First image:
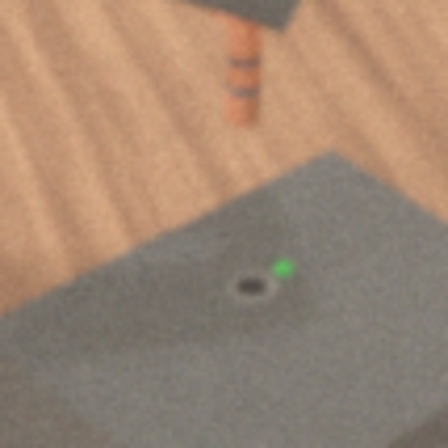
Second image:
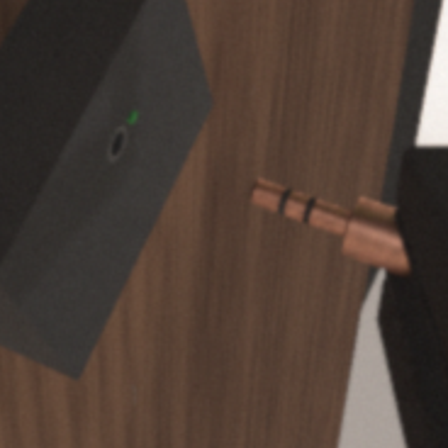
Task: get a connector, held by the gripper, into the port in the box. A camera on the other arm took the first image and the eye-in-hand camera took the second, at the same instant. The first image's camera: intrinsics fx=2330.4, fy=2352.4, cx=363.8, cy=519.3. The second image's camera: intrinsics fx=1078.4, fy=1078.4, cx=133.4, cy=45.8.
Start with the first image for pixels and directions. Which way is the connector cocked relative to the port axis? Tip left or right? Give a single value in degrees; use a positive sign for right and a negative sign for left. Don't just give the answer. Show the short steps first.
Tip at (243, 121)
10 mm back along its center line: (244, 40)
If it were straight, that would be at (240, 38)
The difference has a component of 4.0 px right
At about 9.7 px/mm, that's 4.0 / 9.7 = 0.4 mm
Its back end leans asin(0.4 / 10) = 2° that way, so its tip points left
Answer: -2
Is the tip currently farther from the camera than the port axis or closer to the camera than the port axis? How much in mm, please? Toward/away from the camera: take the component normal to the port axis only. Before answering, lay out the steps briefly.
The first image: tip at (243, 121), port at (251, 286)
The second image: tip at (253, 189), port at (117, 143)
Let g be the gap along the axis, d the offset away from the first image's camera, and s the offset to the right in the first image
s ≈ -0.5 mm
In the first image it looks 17.3 mm out along the axis: 0.8 g + 0.6 d = 17.3
In the second image it looks -0.1 mm across the axis (down is positive): -0.88 d - 0.48 s = -0.1
Solving: g = 21.3 mm, d = 0.4 mm
Answer: farther, 0.4 mm
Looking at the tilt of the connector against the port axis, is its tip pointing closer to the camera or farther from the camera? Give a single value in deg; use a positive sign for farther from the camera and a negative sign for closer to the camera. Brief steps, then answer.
If it were straight, the connector would be seen about 57° from end-on
It's seen about 55° from end-on
Its back end leans 57 - 55 = 2° closer to the camera, so its tip points farther from the camera
Answer: 2
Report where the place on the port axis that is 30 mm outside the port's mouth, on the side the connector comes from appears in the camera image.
(245, 51)
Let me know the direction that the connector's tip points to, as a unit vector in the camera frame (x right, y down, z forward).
[-0.05, 0.72, 0.70]
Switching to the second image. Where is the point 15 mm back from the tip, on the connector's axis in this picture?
(359, 228)
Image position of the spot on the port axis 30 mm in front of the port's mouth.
(314, 212)
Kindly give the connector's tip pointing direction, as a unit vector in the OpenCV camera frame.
[-0.90, -0.29, 0.34]
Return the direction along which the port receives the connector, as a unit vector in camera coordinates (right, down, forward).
[-0.88, -0.27, 0.39]
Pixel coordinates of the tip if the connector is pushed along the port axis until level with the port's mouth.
(116, 142)
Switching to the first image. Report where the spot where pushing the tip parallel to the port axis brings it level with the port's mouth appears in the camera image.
(247, 284)
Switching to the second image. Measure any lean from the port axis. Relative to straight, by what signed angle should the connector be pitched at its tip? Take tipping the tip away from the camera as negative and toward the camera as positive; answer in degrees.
-3°
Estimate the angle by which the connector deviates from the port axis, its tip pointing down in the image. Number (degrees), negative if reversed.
0
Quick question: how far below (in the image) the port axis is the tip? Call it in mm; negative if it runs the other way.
-0.1
